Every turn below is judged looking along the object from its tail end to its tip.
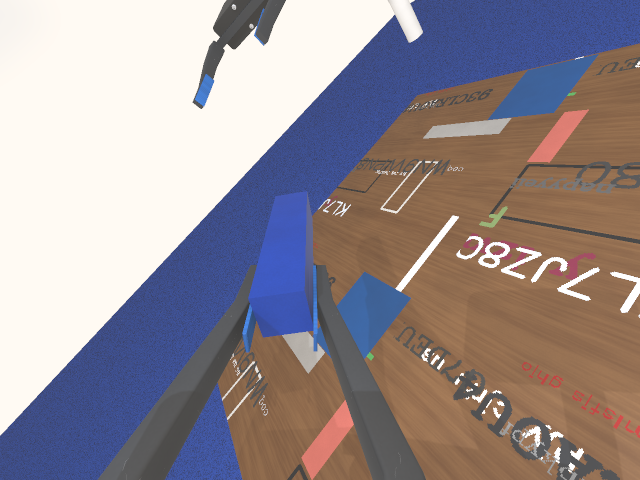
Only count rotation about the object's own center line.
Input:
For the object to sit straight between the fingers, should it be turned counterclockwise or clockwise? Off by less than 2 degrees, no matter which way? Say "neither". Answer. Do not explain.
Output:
clockwise
